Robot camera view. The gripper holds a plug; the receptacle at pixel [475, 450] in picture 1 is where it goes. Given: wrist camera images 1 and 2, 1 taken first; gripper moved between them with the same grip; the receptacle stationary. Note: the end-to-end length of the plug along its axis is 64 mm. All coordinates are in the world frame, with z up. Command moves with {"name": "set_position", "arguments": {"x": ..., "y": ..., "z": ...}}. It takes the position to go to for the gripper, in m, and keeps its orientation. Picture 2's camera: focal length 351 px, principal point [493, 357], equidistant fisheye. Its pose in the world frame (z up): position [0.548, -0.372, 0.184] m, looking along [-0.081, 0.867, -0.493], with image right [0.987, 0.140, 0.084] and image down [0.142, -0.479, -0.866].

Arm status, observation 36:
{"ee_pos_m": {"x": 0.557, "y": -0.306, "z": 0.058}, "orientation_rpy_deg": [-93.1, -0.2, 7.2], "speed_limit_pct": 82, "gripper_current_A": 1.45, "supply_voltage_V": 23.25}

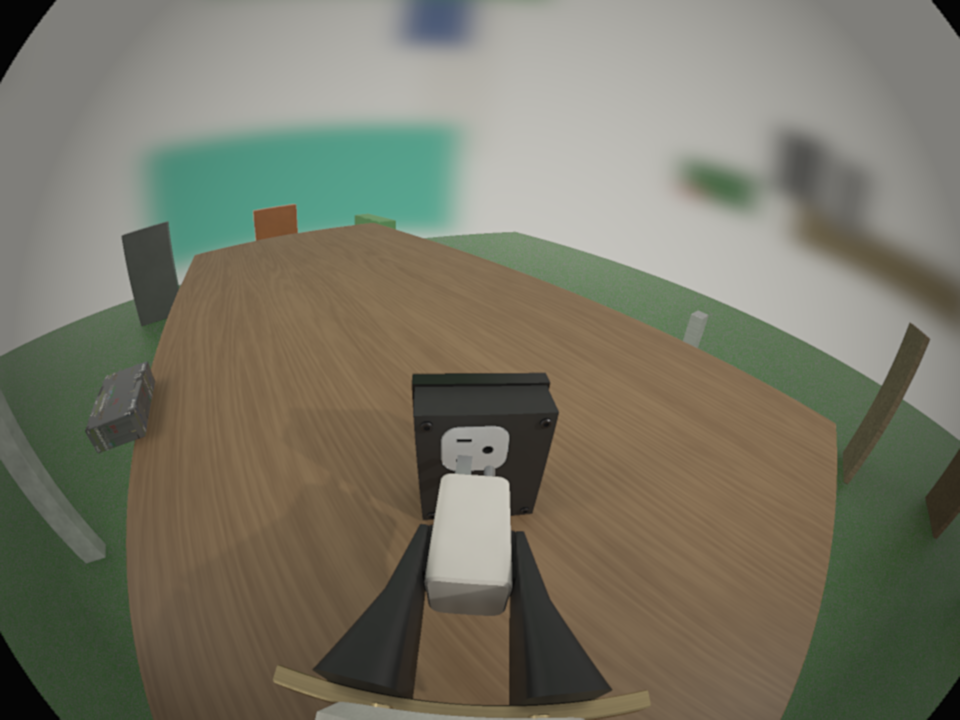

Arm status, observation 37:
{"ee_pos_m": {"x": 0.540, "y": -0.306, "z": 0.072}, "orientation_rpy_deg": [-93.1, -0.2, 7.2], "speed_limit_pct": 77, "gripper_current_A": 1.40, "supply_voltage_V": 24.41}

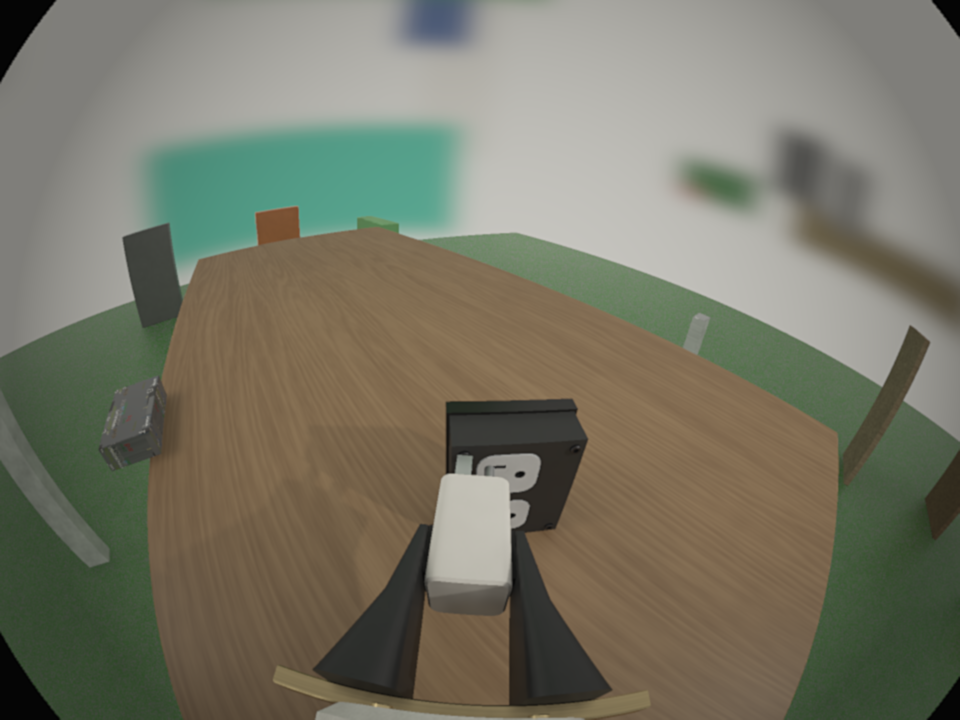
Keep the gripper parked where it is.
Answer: {"name": "set_position", "arguments": {"x": 0.540, "y": -0.306, "z": 0.072}}
